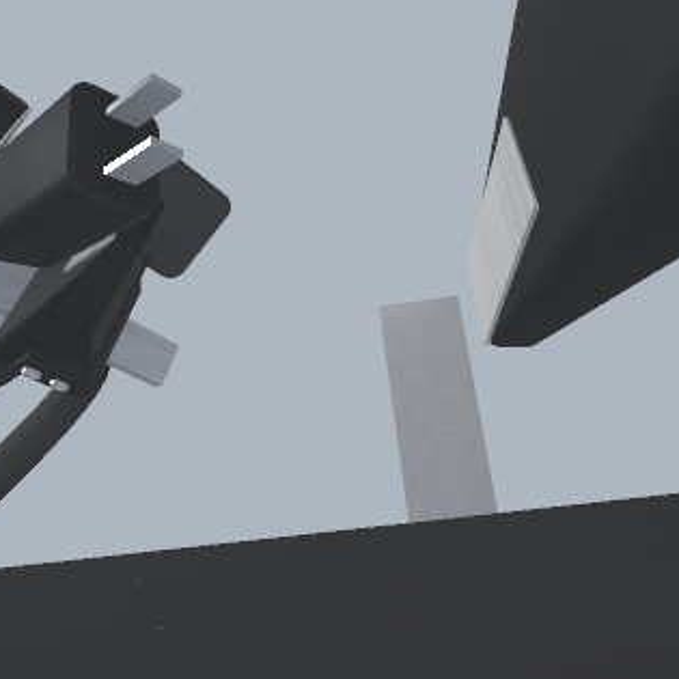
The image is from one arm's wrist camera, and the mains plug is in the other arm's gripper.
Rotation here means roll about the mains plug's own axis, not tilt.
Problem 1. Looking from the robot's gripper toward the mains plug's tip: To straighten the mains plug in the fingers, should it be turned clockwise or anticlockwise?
Anticlockwise

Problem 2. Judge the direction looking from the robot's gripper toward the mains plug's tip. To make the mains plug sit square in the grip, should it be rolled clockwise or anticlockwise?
Anticlockwise
